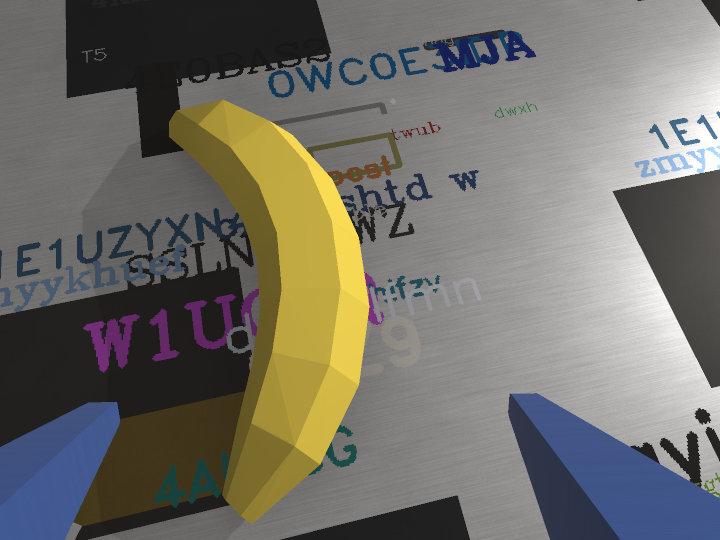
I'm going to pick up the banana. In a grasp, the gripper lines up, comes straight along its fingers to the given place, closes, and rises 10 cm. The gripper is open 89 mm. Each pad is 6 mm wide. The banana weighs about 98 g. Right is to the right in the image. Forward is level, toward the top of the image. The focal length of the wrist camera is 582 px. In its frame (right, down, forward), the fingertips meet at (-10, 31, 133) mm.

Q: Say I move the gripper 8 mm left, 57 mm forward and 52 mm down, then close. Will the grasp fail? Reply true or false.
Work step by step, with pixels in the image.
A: Open fingertips: (180, 280) and (434, 275)
Their height above the table: 5 mm
Way in: clear.
The fingers overlap it by 38 mm from their tips.
Width at the pads: 35 mm
Once gripped, the pads press on it head-on.
Weight: about 98 g
Center of mass: (282, 256)
The pads can hold that.
Answer: false

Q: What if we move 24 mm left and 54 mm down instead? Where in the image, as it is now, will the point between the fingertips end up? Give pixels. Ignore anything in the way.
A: (249, 446)

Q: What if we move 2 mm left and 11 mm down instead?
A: (309, 417)

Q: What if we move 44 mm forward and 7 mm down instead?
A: (321, 251)

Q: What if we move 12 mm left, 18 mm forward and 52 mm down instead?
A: (290, 386)

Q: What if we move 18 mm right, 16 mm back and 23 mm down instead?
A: (388, 493)

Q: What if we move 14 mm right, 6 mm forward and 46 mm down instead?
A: (372, 423)

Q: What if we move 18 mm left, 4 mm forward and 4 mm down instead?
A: (238, 394)

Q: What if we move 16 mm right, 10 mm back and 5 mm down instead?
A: (383, 456)
